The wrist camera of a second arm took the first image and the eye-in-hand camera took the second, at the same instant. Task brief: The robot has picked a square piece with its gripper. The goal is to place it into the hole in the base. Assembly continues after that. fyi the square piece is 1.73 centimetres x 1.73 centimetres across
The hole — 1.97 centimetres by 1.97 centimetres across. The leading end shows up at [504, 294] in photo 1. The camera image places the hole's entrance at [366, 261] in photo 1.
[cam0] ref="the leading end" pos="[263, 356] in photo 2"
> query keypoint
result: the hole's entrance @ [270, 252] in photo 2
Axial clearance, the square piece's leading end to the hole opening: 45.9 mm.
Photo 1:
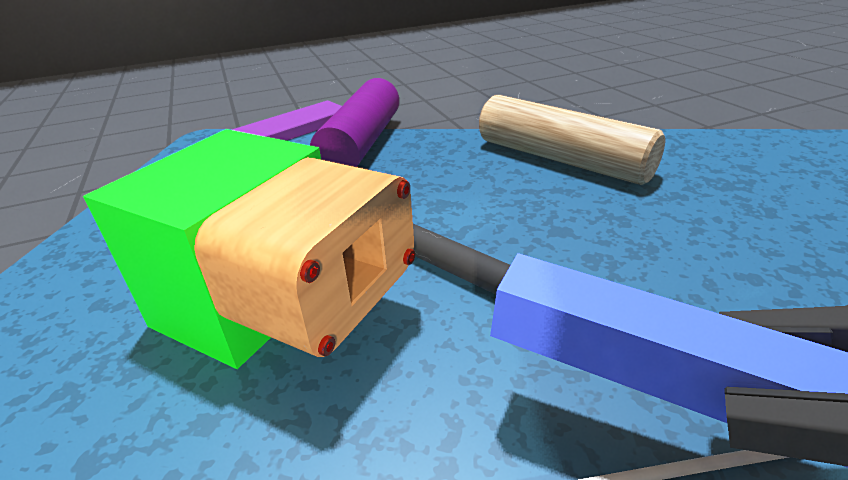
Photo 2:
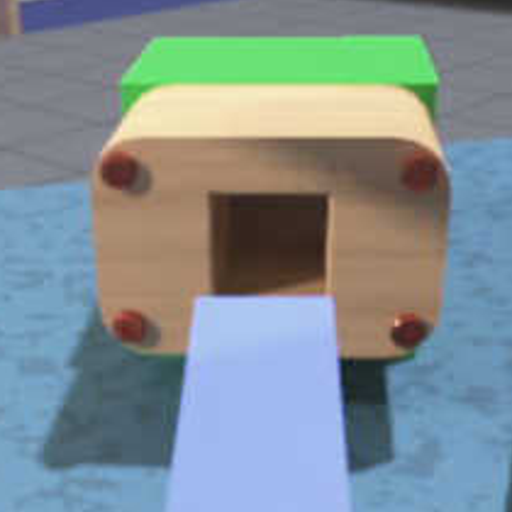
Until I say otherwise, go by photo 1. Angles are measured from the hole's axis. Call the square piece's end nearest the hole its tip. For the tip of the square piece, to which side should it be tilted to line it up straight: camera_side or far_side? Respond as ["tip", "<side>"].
["tip", "far_side"]

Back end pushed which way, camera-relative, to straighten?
Toward the camera.

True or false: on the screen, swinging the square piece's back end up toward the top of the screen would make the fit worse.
False

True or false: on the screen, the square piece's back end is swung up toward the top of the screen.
False

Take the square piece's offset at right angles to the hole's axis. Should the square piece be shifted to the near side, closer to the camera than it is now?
No

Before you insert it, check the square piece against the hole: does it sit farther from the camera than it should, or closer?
Closer
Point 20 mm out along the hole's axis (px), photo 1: [421, 278]
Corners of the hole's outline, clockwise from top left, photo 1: [343, 253], [380, 220], [385, 269], [352, 303]
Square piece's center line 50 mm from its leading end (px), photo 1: [698, 359]
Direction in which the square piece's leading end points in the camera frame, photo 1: [-0.90, -0.28, 0.34]
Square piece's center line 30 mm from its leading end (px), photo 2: [260, 494]
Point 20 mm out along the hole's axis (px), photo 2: [264, 297]
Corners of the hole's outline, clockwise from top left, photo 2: [211, 195], [329, 196], [326, 306], [214, 305]
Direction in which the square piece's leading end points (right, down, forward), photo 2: [0.05, -0.57, 0.82]
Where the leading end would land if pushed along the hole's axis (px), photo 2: [277, 239]
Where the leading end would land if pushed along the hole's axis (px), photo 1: [367, 253]

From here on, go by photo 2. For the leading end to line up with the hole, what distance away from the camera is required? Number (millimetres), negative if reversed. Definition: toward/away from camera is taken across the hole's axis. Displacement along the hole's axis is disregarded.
2.5

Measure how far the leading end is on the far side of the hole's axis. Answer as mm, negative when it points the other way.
-2.5
